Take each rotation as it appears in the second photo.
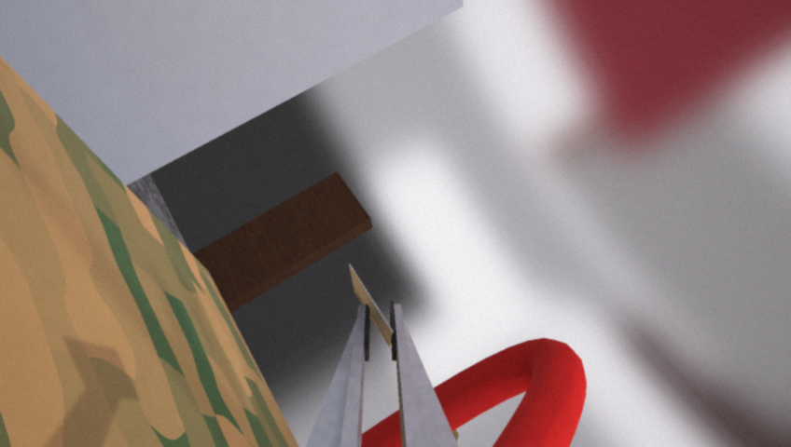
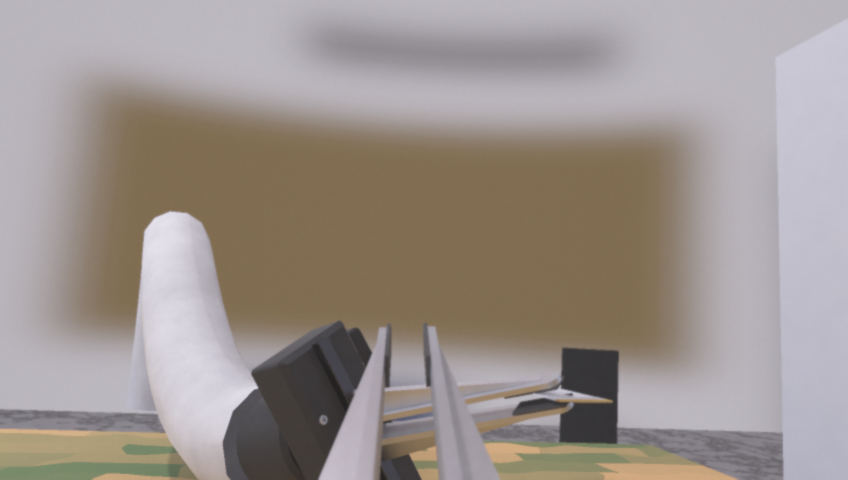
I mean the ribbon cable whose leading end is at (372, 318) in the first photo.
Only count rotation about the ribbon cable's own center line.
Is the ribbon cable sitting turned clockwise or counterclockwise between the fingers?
Clockwise

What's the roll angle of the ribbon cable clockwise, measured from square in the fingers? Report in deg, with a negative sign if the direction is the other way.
32

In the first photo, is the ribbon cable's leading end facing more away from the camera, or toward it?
Away
